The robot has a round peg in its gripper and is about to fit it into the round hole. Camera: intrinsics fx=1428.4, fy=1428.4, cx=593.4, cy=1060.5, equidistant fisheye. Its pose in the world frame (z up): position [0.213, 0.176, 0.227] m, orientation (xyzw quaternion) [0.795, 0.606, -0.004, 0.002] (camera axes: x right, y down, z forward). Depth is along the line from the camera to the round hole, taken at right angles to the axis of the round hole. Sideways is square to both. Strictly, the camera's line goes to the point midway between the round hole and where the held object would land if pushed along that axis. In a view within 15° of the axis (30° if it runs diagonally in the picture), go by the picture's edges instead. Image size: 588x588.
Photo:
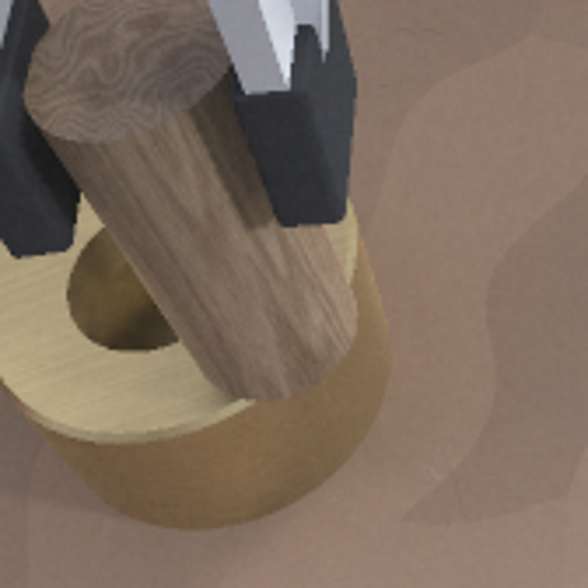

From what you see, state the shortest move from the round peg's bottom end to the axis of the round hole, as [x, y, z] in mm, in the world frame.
[-20.7, -17.0, 0.0]

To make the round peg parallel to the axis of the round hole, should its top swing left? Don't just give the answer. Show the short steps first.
Lower end at [274, 327]
50 mm back along its center line: [170, 129]
If it were straight, that would be at [184, 128]
The difference has a component of 12.9 px left
At about 8.84 px/mm, that's 12.9 / 8.84 = 1.5 mm
Its top leans asin(1.5 / 50) = 2° that way, so its lower end points right
Answer: No

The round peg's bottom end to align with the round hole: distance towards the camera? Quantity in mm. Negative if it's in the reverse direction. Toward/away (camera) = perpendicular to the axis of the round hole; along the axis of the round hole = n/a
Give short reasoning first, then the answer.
Lower end at [274, 327], round hole at [152, 274]
Gap along the axis ≈ 5.9 mm
Pushed straight in, it lands at [283, 346]
Its miss has a component of 123.8 px closer to the camera
Scale that way ≈ 5.21 px/mm
Offset = 123.8 / 5.21 = 23.8 mm
Answer: -23.8

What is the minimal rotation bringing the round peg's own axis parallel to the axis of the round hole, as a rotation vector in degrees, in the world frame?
[-2, 1, 0]

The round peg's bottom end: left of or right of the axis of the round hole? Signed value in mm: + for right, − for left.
12.4

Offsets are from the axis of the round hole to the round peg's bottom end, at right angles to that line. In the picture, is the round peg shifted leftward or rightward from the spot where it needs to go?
It's shifted rightward.

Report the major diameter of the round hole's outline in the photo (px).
184

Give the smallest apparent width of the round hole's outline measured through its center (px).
138

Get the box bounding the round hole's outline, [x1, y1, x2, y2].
[66, 200, 241, 352]

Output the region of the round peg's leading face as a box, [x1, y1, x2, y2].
[193, 257, 357, 401]
